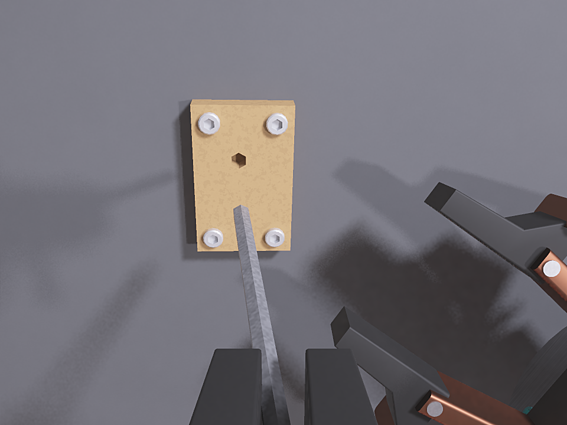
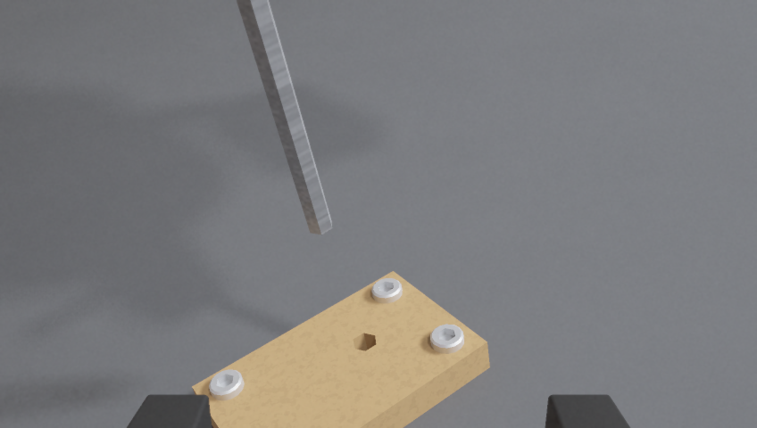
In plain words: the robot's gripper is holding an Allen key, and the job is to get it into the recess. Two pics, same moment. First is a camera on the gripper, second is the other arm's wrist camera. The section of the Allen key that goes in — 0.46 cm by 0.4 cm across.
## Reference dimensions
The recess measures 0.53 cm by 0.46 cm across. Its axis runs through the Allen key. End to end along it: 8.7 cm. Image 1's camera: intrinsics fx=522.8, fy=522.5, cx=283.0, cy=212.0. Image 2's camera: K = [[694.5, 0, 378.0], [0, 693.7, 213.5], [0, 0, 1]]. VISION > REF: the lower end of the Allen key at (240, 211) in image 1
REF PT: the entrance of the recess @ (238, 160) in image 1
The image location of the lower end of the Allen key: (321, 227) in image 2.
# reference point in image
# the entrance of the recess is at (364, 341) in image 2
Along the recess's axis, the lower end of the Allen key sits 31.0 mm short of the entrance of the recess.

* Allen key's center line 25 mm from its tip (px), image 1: (249, 265)
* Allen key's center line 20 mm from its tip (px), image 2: (292, 133)
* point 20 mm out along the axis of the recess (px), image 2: (346, 265)
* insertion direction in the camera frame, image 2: [0.16, 0.82, 0.55]
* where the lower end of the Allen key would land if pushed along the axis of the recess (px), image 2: (352, 352)
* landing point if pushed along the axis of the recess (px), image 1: (241, 171)
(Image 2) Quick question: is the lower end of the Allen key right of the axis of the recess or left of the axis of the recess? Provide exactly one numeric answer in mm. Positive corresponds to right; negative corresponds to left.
-2.8
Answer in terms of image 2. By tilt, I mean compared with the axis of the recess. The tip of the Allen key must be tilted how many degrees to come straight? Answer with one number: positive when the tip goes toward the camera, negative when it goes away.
+7°
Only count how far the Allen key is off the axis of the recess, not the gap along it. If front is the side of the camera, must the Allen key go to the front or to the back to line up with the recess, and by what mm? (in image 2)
To the back, 2.2 mm.
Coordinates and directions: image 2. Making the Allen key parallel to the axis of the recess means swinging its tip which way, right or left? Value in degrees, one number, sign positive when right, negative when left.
-2
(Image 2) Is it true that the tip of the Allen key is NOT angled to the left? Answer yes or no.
yes
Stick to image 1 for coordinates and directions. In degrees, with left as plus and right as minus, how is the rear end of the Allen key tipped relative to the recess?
-5°
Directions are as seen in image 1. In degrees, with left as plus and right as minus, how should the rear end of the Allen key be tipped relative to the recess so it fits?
+5°
